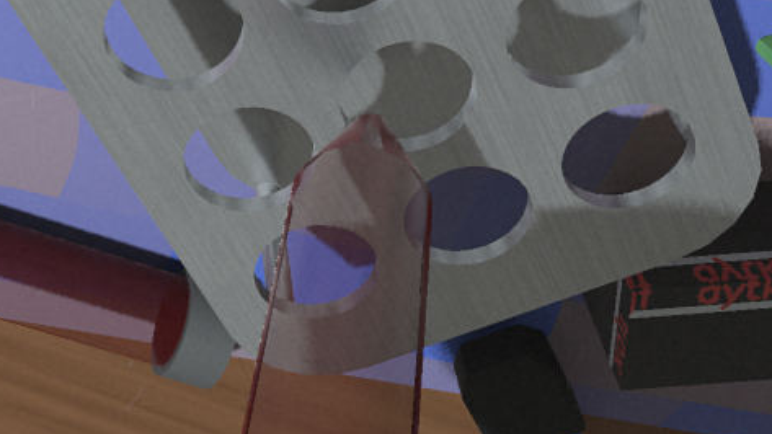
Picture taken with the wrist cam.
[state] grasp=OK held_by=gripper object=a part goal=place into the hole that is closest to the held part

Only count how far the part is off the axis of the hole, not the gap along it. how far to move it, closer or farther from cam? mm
farther, 2.7 mm
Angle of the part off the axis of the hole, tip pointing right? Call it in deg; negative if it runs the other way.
13
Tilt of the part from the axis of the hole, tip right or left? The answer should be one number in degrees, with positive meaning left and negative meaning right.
-13
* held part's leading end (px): (371, 126)
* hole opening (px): (408, 97)
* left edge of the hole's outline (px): (341, 114)
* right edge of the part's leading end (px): (387, 124)
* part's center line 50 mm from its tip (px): (335, 391)
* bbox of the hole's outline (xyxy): [340, 41, 476, 151]
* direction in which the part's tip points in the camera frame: [0.22, -0.50, 0.84]
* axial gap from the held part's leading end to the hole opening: 0.0079 m
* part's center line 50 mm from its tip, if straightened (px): (437, 397)
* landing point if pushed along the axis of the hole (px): (363, 94)
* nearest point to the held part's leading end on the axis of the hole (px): (417, 129)
